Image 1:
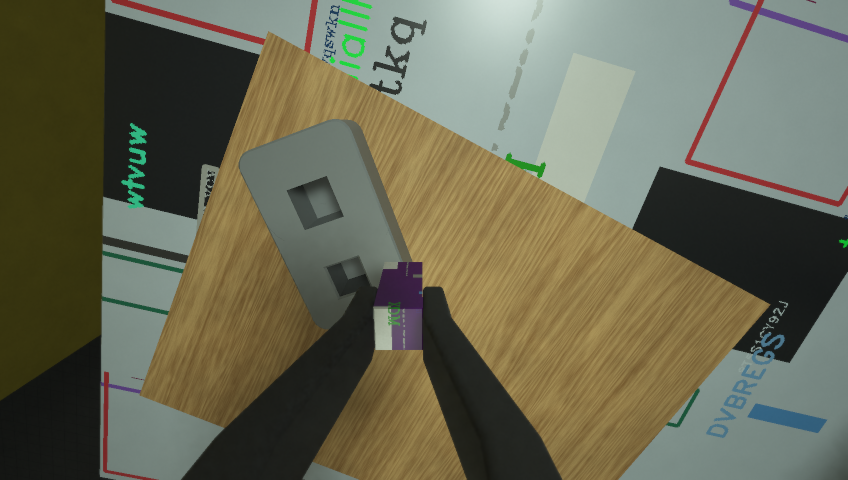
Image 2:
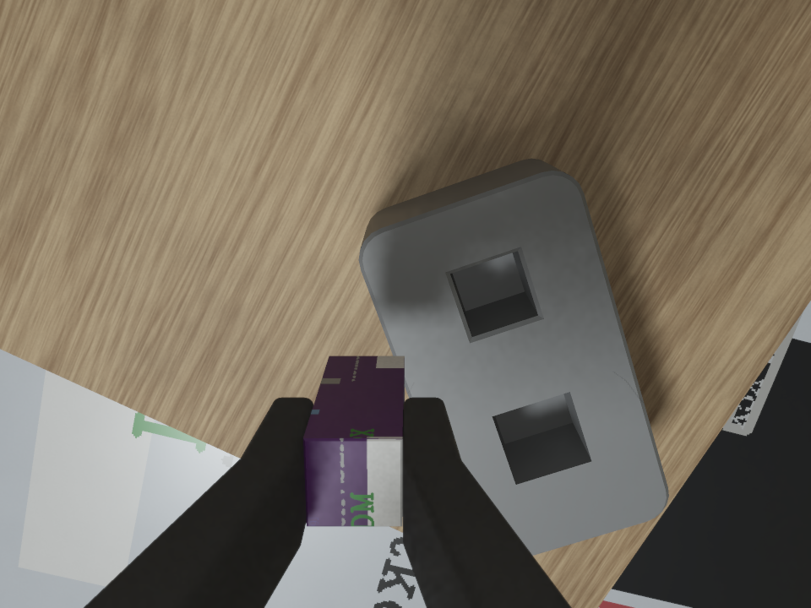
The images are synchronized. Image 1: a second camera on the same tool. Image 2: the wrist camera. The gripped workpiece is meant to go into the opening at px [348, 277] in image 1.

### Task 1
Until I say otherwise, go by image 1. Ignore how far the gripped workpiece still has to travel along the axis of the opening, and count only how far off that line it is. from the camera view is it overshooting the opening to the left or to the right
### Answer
to the right
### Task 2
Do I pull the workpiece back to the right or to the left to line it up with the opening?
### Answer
left
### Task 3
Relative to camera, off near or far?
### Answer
Near
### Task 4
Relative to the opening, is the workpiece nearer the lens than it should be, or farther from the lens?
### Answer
Nearer
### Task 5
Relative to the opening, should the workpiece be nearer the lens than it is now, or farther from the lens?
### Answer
Farther
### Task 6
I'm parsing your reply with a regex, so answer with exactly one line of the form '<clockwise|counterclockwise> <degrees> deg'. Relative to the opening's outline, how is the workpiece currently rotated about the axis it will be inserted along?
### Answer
clockwise 19 deg
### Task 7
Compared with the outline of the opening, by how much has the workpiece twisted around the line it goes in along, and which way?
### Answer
Clockwise, 19°.
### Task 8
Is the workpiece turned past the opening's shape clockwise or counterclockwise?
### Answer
clockwise
